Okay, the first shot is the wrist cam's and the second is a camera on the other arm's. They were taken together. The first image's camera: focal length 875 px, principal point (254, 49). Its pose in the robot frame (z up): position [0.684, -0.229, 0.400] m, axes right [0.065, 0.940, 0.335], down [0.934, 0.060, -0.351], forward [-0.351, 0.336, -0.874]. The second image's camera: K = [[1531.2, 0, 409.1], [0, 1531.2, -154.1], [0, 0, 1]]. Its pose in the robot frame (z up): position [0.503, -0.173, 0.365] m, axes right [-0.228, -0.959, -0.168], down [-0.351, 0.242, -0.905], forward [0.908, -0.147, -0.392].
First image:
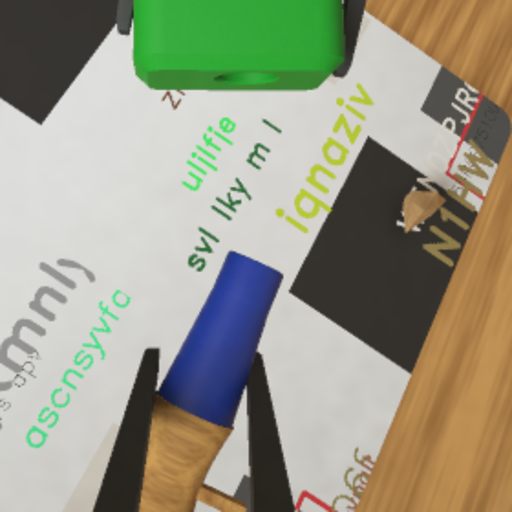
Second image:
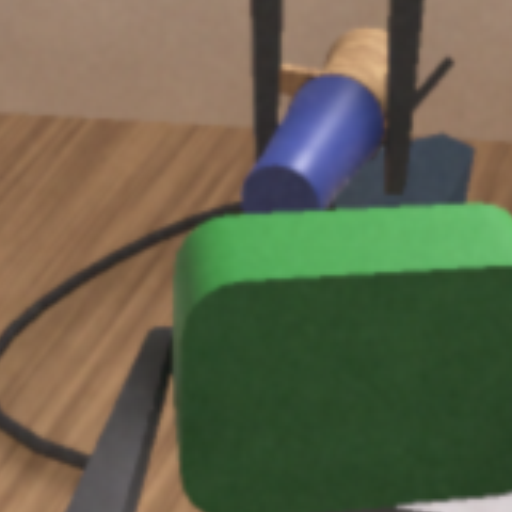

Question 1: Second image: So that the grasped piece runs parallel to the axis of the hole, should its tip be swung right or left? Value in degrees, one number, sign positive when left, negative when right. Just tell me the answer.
-24
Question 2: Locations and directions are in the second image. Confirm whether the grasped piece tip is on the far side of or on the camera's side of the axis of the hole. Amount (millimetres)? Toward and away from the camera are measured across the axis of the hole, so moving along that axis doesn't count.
4 mm to the far side
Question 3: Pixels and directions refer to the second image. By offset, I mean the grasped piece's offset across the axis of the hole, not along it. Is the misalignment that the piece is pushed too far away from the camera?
Yes
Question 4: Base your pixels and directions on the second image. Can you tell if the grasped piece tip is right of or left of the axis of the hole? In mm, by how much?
3 mm left
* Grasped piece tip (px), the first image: (256, 262)
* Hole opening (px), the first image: (246, 78)
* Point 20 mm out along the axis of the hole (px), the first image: (248, 193)
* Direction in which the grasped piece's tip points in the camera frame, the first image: [0.40, -0.88, 0.27]
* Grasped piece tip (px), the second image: (279, 203)
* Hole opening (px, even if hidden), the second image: (333, 288)
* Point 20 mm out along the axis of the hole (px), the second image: (308, 206)
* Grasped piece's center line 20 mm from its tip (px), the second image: (324, 138)
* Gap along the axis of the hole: 32 mm
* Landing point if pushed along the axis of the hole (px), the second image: (315, 332)
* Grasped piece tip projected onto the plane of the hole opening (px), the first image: (254, 83)
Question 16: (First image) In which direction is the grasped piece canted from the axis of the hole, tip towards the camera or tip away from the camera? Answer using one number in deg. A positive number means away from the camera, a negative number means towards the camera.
5
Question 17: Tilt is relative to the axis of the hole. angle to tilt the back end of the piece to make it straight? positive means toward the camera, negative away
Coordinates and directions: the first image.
-5°
